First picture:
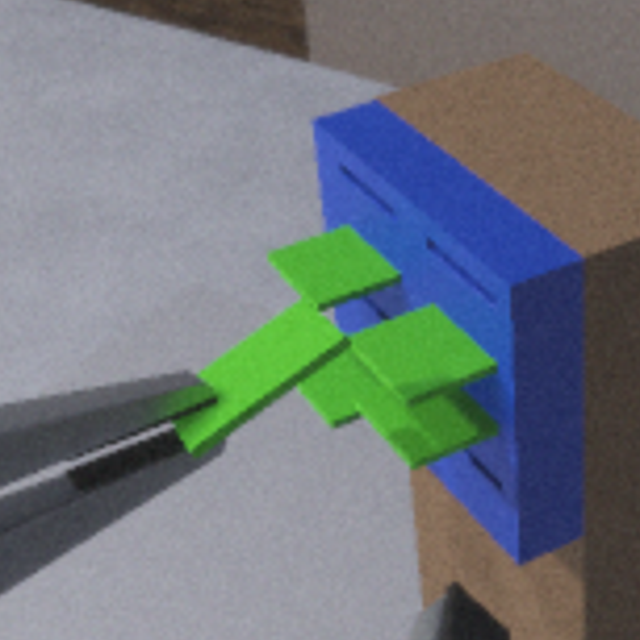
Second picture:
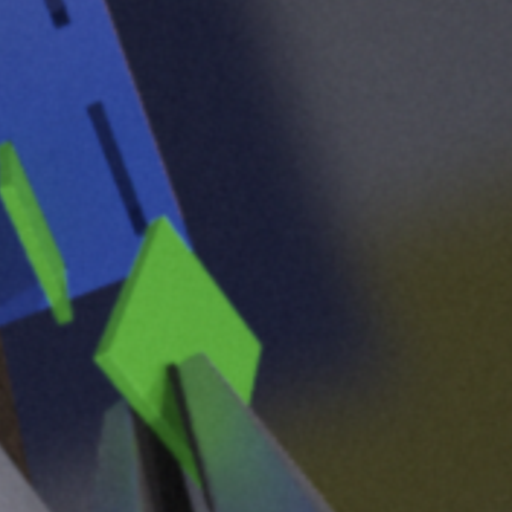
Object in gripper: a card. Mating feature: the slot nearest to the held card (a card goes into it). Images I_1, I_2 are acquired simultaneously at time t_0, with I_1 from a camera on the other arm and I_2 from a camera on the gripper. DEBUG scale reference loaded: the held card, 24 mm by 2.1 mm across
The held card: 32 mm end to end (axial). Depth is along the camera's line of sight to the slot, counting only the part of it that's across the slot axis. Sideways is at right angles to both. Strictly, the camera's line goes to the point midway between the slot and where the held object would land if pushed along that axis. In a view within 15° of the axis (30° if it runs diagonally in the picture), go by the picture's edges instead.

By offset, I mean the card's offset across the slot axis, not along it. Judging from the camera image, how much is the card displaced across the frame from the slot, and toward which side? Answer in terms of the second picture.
6.1 mm toward the right

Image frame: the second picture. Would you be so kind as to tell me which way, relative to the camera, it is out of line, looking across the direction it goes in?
Away from the camera

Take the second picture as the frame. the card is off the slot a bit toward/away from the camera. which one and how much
away, 8.2 mm

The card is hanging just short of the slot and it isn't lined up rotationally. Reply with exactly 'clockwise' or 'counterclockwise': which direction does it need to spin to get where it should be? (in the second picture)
clockwise

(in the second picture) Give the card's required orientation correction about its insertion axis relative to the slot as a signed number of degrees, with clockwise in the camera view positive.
16°

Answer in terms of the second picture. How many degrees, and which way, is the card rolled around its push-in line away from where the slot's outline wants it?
16° counterclockwise.

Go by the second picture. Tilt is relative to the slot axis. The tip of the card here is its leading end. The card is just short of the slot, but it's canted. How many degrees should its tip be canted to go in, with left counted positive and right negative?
+20°
